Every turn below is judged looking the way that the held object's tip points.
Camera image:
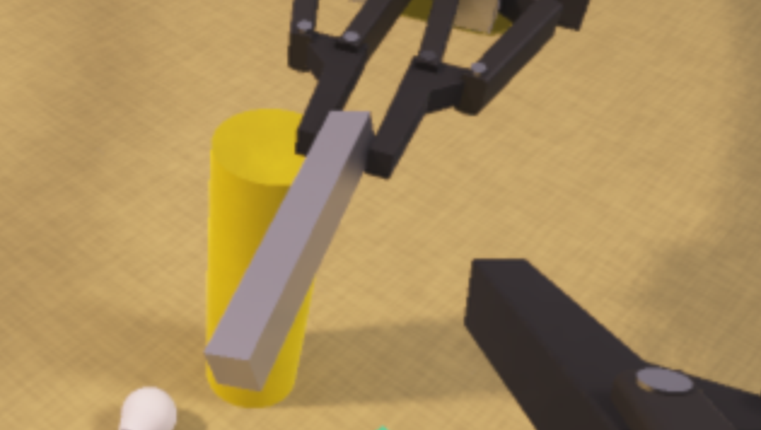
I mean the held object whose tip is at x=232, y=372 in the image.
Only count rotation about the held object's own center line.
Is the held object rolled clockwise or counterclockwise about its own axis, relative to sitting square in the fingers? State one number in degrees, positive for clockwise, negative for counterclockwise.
+17
